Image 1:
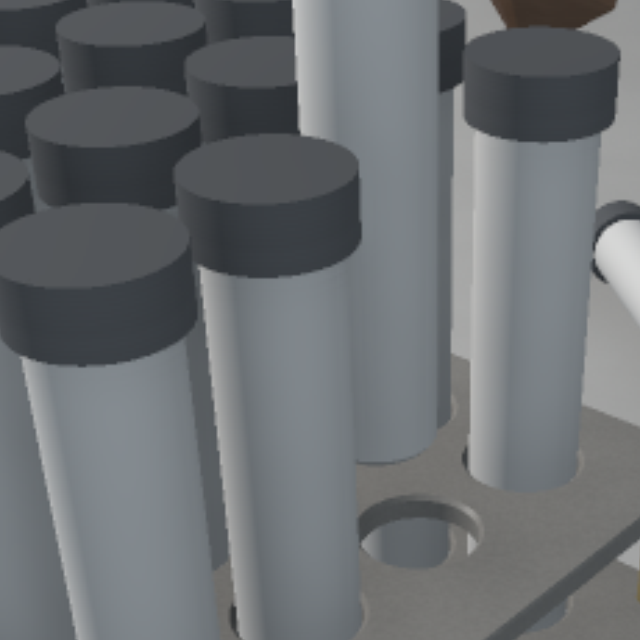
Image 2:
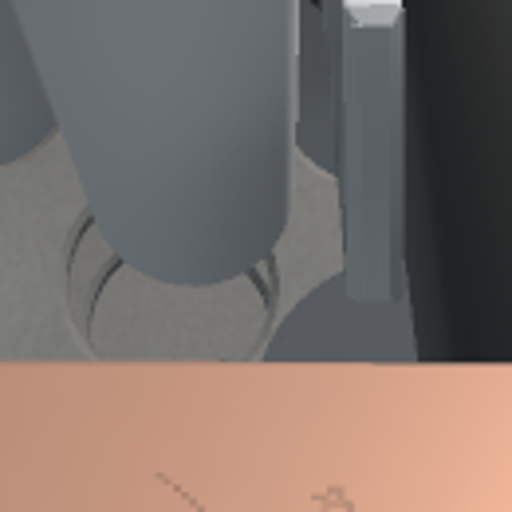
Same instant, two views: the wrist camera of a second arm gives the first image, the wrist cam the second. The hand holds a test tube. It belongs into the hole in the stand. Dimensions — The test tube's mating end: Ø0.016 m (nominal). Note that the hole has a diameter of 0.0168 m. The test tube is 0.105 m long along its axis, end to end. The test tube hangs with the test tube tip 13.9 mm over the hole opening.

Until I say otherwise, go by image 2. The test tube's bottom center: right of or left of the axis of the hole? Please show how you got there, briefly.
Bottom at (189, 183), hole at (167, 281)
Gap along the axis ≈ 13.9 mm
Pushed straight in, it lands at (195, 218)
Its miss has a component of 31.9 px right
Scale that way ≈ 12.17 px/mm
Offset = 31.9 / 12.17 = 2.6 mm
Answer: Right
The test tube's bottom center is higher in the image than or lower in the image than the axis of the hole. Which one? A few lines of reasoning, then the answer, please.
Bottom at (189, 183), hole at (167, 281)
Gap along the axis ≈ 13.9 mm
Pushed straight in, it lands at (195, 218)
Its miss has a component of 62.7 px up in the image
Scale that way ≈ 12.34 px/mm
Offset = 62.7 / 12.34 = 5.1 mm
Answer: Higher
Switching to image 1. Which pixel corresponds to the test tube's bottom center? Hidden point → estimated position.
(377, 436)
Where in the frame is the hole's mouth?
(418, 530)
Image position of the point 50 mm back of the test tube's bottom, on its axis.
(366, 48)
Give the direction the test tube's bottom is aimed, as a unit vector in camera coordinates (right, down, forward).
[0.01, 0.77, 0.64]
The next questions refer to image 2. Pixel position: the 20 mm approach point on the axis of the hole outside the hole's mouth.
(155, 236)
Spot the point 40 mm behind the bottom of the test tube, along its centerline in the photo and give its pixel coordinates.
(168, 50)
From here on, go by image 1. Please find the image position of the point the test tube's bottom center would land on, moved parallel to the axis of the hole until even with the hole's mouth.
(379, 523)
